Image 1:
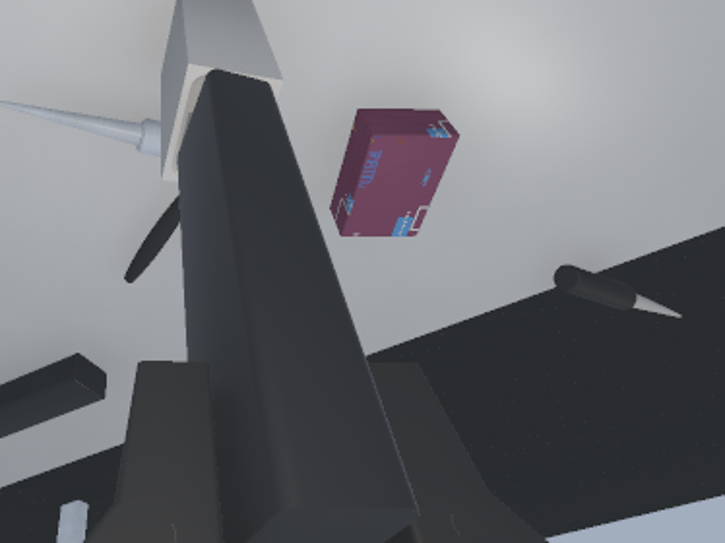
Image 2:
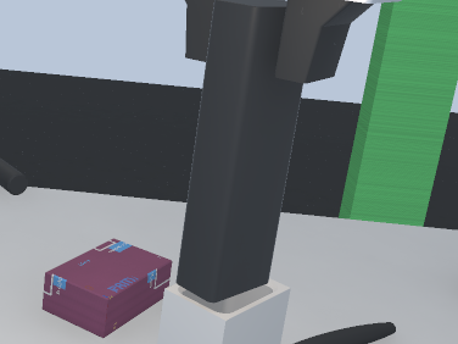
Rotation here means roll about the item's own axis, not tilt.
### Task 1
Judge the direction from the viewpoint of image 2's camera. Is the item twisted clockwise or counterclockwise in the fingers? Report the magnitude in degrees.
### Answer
clockwise, 10°
